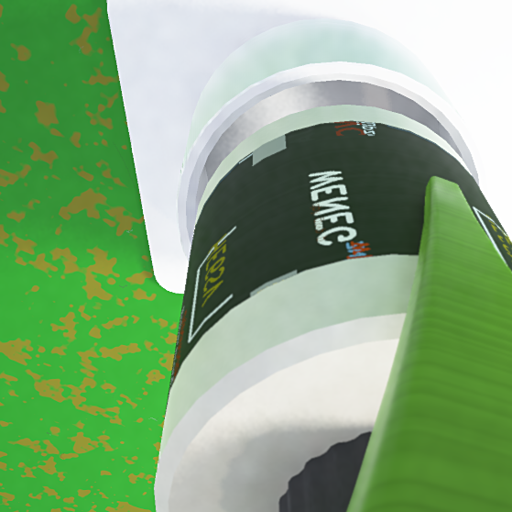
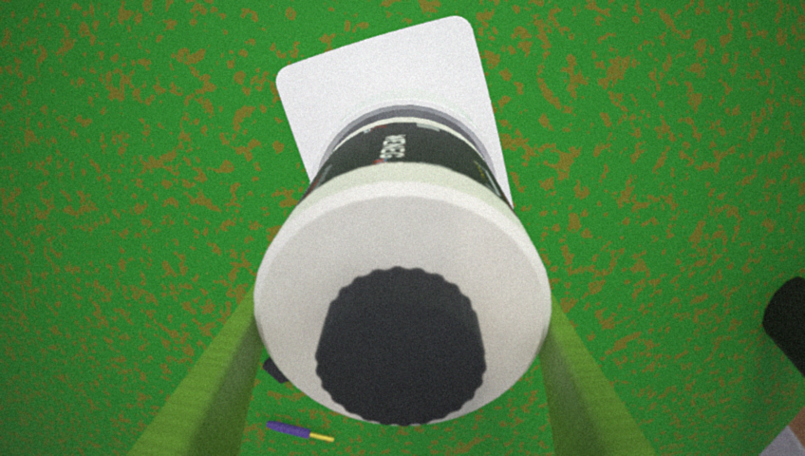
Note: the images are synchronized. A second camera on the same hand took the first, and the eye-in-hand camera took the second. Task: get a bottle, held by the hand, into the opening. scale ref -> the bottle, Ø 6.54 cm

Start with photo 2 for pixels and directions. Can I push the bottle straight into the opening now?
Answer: Yes. It's lined up and straight, so push it straight in.
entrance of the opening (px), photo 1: (337, 223)
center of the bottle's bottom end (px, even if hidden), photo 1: (341, 243)
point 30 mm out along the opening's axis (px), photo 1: (351, 294)
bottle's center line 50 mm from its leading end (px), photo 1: (371, 394)
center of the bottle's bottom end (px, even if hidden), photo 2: (405, 206)
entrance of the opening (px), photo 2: (406, 196)
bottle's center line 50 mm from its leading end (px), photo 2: (403, 277)
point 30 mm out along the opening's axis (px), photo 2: (405, 229)
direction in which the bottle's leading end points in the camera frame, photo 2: [0.01, -0.42, 0.91]
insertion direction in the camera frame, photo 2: [0.01, -0.42, 0.91]
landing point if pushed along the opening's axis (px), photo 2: (405, 196)
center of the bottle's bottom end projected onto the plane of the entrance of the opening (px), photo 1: (337, 223)
